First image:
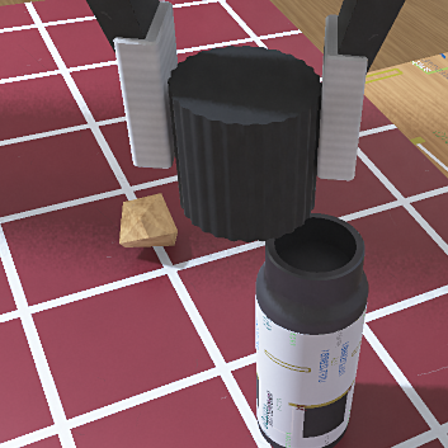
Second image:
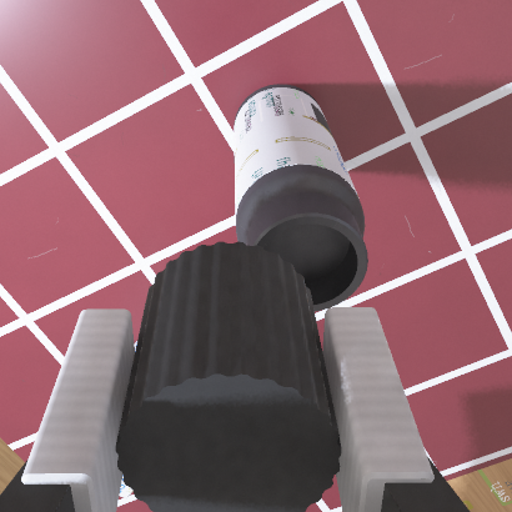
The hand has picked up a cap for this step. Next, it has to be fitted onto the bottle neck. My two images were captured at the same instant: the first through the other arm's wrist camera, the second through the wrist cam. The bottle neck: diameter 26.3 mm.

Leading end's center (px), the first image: [248, 197]
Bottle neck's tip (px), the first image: [315, 243]
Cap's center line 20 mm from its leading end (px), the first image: [247, 127]
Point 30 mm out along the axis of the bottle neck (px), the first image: [322, 147]
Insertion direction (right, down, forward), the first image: [-0.09, 0.68, 0.72]
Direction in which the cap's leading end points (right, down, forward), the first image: [-0.09, 0.68, 0.72]
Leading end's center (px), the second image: [229, 312]
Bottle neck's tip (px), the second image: [308, 266]
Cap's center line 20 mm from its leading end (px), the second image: [228, 396]
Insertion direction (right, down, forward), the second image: [0.00, -0.39, 0.92]
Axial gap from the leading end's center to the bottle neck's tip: 14.1 mm
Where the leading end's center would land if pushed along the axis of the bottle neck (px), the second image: [229, 267]
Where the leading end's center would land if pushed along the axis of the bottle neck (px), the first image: [249, 240]

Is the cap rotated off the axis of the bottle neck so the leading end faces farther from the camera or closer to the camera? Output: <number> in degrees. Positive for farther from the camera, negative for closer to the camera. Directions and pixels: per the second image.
0

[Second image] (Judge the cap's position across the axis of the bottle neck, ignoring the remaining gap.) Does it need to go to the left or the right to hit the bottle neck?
right
